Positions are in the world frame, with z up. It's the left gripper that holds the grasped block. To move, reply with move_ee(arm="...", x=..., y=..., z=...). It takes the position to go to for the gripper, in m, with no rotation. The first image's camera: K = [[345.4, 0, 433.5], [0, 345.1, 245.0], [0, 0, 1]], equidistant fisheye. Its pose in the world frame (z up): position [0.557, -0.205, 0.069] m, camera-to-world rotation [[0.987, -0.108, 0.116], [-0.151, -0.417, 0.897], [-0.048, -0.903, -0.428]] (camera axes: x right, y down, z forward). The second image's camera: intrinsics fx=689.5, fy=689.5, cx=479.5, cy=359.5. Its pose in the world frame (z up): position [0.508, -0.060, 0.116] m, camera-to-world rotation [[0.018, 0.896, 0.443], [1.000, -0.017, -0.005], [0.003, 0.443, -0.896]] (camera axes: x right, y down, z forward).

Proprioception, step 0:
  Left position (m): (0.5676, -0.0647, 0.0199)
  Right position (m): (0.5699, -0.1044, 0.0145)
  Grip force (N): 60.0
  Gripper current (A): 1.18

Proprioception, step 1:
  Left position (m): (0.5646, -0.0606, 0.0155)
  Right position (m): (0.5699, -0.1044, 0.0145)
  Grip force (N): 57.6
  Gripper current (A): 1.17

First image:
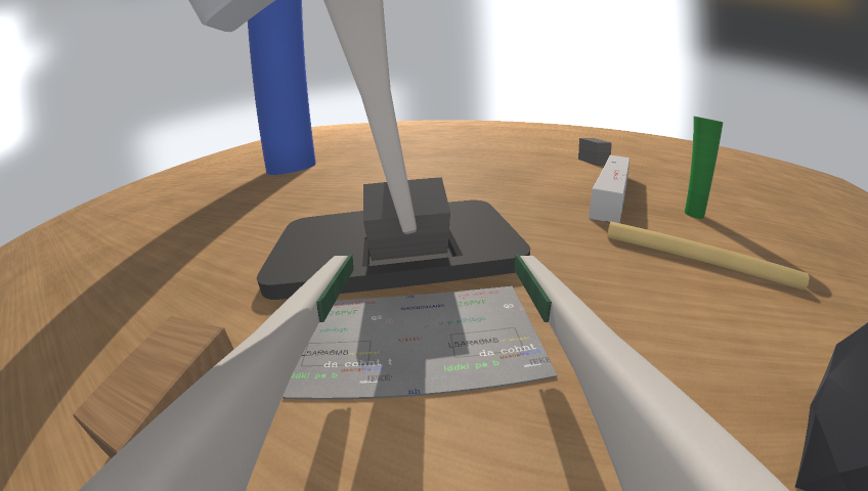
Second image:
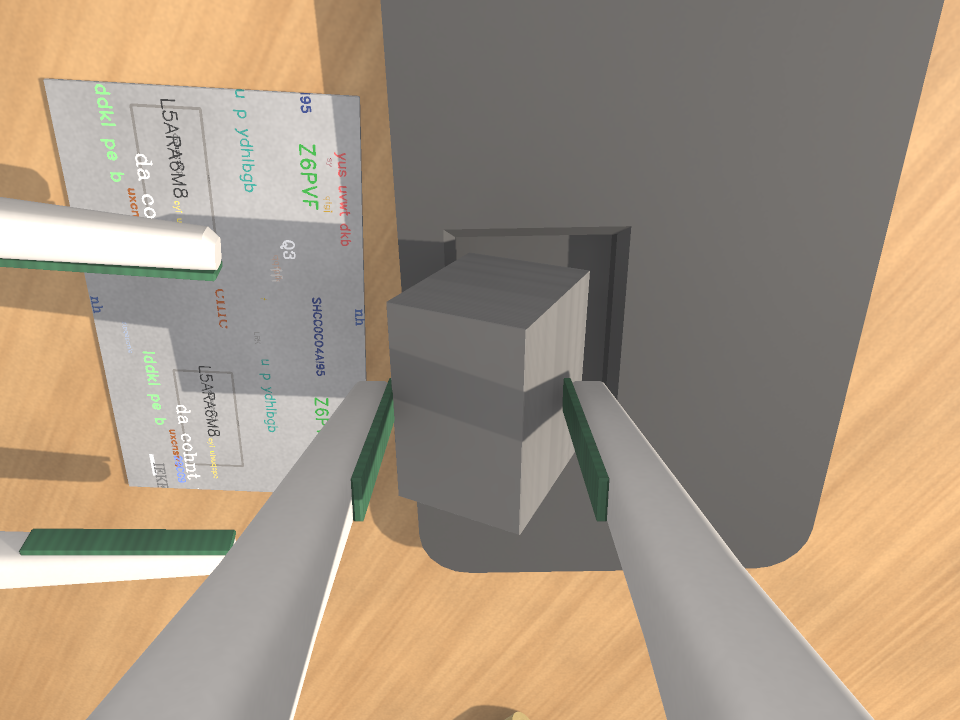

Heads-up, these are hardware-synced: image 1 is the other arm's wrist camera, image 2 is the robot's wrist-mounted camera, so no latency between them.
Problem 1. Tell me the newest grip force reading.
57.6 N
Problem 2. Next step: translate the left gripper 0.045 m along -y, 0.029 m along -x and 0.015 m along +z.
move_ee(arm="left", x=0.5356, y=-0.1056, z=0.0305)
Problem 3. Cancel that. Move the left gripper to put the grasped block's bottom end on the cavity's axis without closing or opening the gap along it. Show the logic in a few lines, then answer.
Now at (0.5646, -0.0606, 0.0155)
Move by (0.0010, 0.0023, 0.0000)
x: 0.5646 + 0.0010 = 0.5656
y: -0.0606 + 0.0023 = -0.0583
z: 0.0155 + 0.0000 = 0.0155
Answer: move_ee(arm="left", x=0.5656, y=-0.0583, z=0.0155)
